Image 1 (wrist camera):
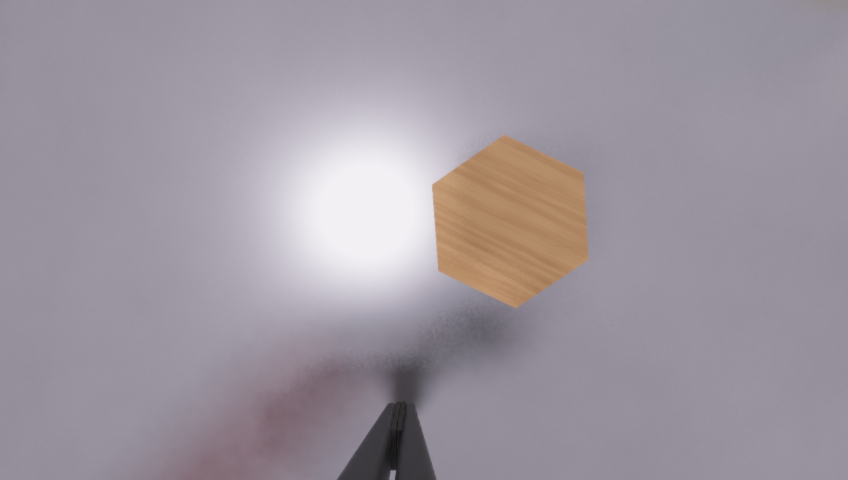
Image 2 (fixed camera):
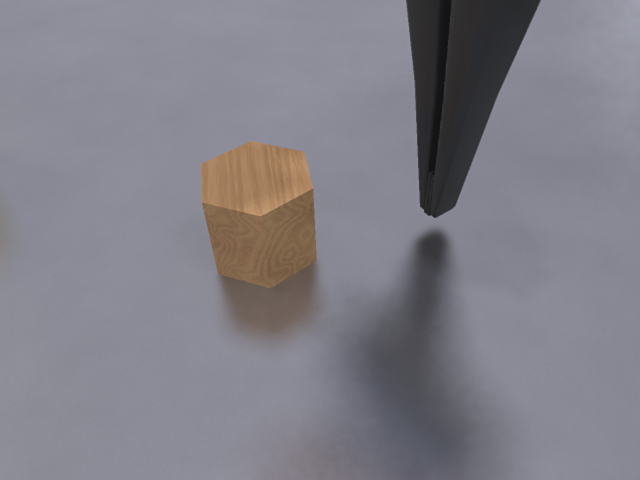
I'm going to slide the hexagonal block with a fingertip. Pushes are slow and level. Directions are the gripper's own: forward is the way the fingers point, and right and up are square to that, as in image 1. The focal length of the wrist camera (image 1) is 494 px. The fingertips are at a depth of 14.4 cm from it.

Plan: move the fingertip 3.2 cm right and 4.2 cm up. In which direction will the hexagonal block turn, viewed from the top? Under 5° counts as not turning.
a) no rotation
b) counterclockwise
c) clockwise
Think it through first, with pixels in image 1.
The push goes from [401, 419] to [512, 274].
In image 1, it goes mostly up.
The center of mass is at [500, 220]. Projected to the push's height, it's at [496, 219].
The push's line passes right of the center of mass.
Pushing up, right of the center of mass, turns it counterclockwise.
Answer: b
